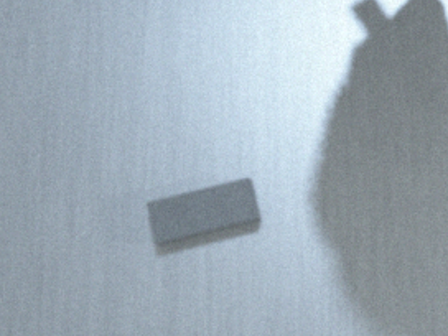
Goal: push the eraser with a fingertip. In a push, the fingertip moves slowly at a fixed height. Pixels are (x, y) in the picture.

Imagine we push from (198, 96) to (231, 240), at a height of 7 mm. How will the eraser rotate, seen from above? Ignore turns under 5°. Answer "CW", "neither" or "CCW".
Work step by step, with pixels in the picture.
In the picture, it goes mostly down.
The center of mass is at (204, 211).
The push's line passes right of the center of mass.
Pushing down, right of the center of mass, turns it clockwise.
Answer: CW
